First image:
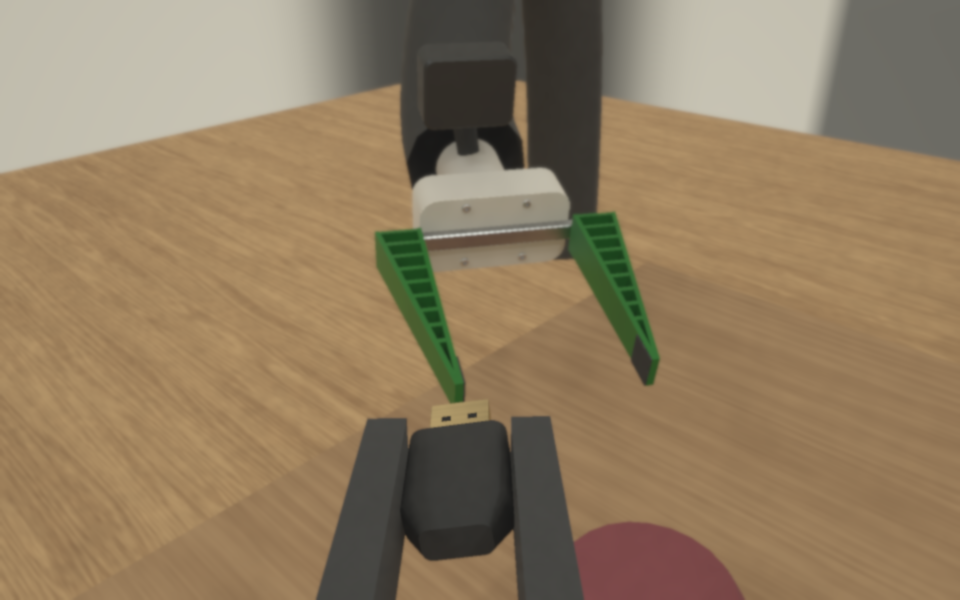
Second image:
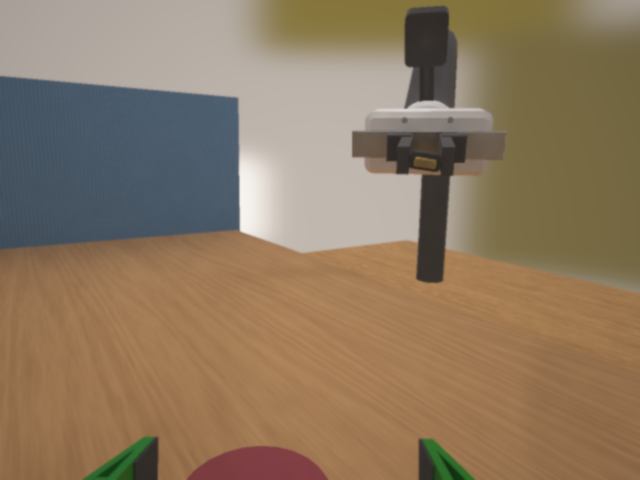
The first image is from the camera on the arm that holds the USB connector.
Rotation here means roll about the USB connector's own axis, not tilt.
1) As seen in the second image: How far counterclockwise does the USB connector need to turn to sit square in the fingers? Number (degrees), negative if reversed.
7.7
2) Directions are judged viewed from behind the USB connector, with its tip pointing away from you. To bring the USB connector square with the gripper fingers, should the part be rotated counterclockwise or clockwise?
clockwise
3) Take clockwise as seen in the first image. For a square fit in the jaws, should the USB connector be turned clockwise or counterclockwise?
clockwise
